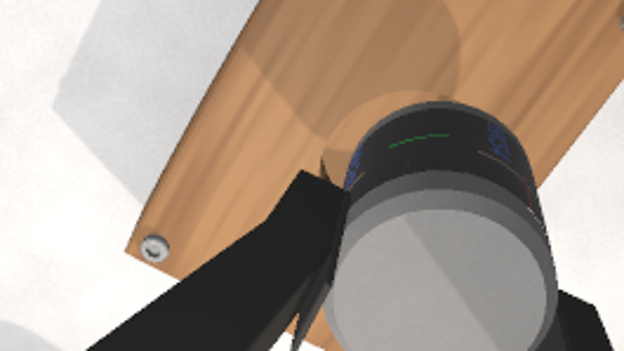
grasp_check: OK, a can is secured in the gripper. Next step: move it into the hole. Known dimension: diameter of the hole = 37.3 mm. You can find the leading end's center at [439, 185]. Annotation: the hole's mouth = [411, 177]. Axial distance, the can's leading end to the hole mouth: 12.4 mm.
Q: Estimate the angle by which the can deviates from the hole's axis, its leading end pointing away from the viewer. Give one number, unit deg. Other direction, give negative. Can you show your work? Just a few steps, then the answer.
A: If it were straight, the can would be seen about 28° from end-on
It's seen about 25° from end-on
Its tail end leans 28 - 25 = 3° toward the viewer, so its leading end points away from the viewer
Answer: +3
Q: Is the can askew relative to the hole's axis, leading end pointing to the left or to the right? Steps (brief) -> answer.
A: Leading end at [439, 185]
30 mm back along its center line: [439, 265]
If it were straight, that would be at [455, 272]
The difference has a component of 14.7 px to the left
At about 6.4 px/mm, that's 14.7 / 6.4 = 2.3 mm
Its tail end leans asin(2.3 / 30) = 4° that way, so its leading end points to the right
Answer: right
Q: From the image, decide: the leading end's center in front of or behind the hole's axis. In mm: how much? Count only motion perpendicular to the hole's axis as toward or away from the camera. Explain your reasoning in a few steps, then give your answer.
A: Leading end at [439, 185], hole at [411, 177]
Gap along the axis ≈ 12.4 mm
Pushed straight in, it lands at [434, 157]
Its miss has a component of 16.1 px toward the viewer
Scale that way ≈ 4.47 px/mm
Offset = 16.1 / 4.47 = 3.6 mm
Answer: 3.6 mm in front
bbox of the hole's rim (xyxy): [319, 91, 503, 255]
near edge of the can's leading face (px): [428, 108]
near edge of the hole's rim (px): [398, 91]
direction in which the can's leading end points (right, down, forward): [-0.02, -0.45, 0.89]
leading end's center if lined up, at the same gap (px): [415, 206]
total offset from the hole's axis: 6.2 mm
